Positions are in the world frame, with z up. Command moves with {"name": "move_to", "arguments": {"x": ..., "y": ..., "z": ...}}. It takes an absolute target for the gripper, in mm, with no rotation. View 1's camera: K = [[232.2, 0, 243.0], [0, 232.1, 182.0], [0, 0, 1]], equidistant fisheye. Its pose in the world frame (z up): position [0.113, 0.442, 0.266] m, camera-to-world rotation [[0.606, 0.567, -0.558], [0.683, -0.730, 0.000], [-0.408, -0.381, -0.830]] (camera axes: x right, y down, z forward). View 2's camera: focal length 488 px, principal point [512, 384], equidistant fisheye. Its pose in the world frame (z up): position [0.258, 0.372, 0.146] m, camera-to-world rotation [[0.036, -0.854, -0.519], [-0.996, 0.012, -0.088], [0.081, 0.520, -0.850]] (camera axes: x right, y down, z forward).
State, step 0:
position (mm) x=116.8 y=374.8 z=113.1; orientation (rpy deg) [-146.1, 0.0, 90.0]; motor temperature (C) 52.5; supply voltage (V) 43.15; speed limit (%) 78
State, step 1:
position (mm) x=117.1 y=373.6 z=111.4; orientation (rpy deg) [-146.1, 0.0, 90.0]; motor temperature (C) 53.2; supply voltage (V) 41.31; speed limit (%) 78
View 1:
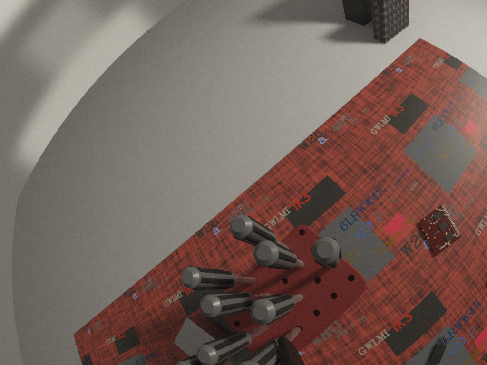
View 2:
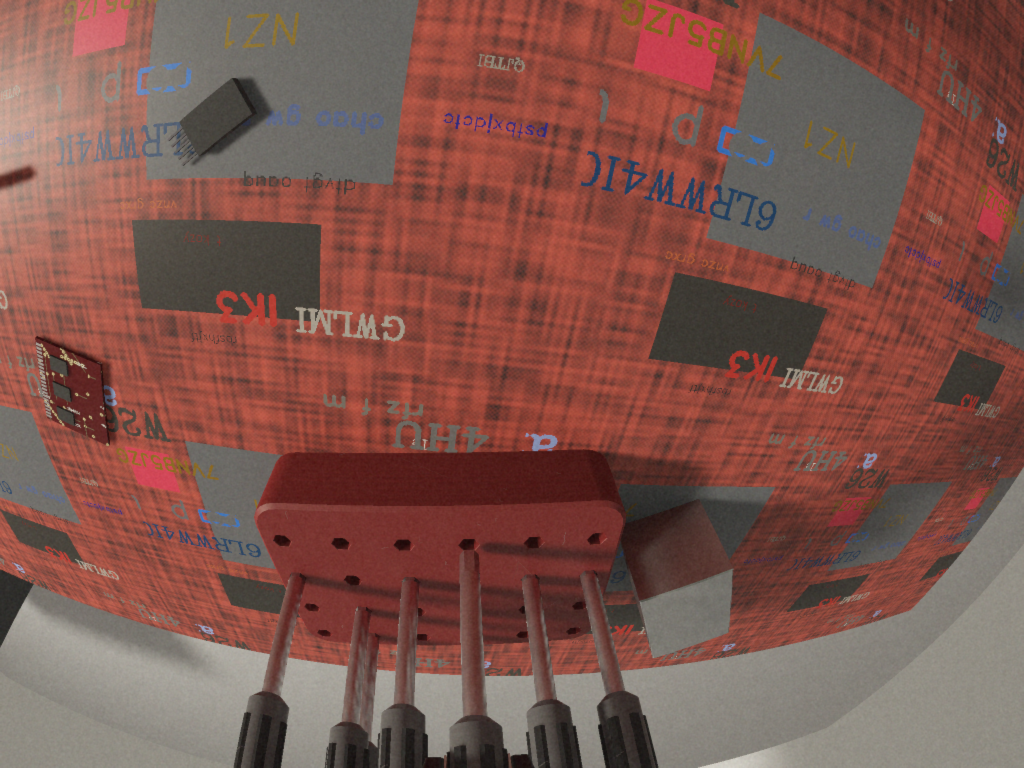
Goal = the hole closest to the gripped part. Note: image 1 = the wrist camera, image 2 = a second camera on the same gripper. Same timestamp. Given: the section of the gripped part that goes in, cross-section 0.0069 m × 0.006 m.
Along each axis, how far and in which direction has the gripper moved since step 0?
x=0.3 y=-1.2 z=-1.7
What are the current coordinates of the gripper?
x=117.1 y=373.6 z=111.4
